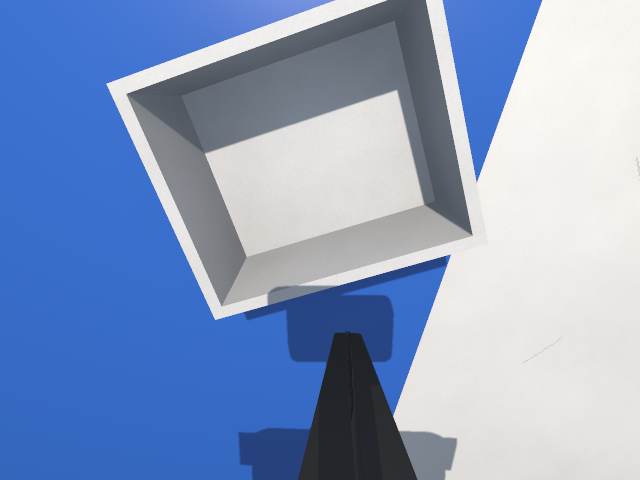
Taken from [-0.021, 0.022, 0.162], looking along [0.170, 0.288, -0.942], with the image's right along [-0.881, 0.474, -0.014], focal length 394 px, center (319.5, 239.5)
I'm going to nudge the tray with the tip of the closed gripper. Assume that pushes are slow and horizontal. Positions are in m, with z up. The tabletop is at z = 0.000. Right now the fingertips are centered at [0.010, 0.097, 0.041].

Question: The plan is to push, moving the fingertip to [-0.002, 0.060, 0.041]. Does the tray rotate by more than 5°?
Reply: No

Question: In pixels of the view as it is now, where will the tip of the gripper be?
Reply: [327, 237]

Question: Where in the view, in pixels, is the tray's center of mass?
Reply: [312, 155]

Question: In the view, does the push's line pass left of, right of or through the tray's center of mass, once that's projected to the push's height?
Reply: Through it
